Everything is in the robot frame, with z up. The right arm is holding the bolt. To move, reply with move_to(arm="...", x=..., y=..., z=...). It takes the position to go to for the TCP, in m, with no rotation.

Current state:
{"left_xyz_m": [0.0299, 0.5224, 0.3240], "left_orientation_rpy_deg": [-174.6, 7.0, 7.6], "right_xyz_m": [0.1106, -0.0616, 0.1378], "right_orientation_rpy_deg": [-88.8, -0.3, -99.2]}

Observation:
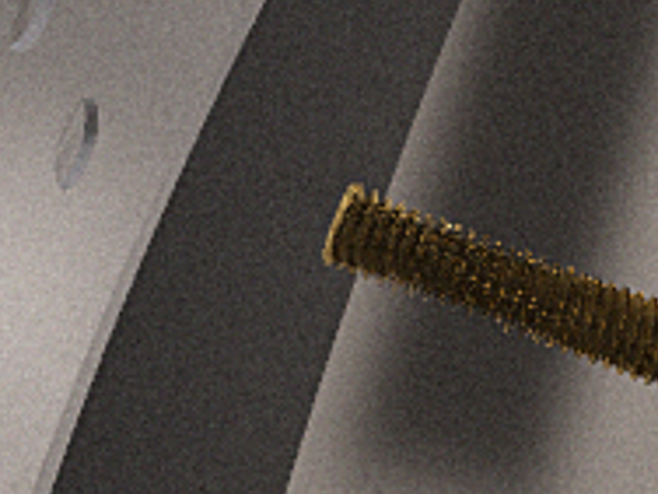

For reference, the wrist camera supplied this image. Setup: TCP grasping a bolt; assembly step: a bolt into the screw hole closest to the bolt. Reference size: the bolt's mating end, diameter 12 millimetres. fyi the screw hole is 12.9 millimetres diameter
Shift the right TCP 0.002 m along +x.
move_to(arm="right", x=0.1126, y=-0.0616, z=0.1378)
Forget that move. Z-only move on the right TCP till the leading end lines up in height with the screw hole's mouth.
move_to(arm="right", x=0.1106, y=-0.0616, z=0.0995)
